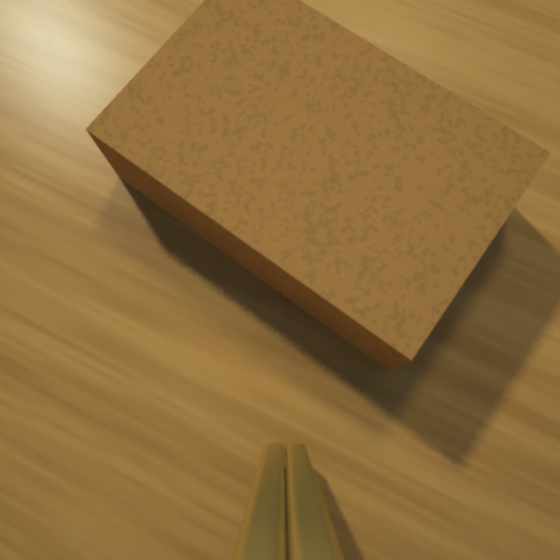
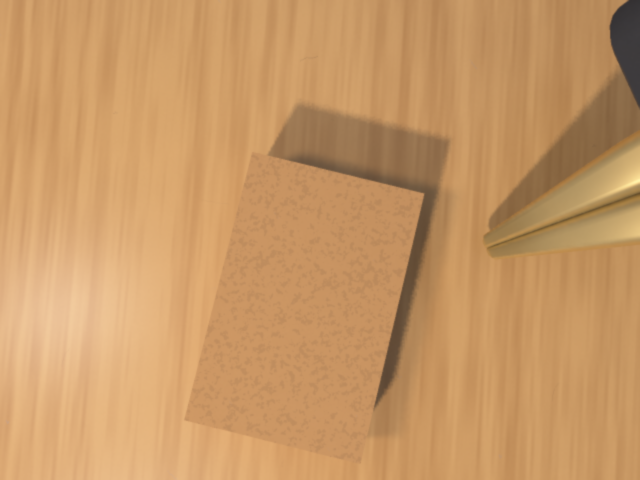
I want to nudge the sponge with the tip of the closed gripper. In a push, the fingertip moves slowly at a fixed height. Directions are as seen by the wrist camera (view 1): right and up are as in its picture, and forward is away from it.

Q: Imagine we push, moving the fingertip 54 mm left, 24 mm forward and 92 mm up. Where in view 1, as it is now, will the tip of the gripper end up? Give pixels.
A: (97, 104)

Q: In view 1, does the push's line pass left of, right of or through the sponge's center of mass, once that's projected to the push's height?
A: Left of it

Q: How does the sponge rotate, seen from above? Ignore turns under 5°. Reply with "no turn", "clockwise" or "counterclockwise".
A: clockwise

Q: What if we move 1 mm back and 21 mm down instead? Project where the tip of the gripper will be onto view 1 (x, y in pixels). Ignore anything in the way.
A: (284, 537)
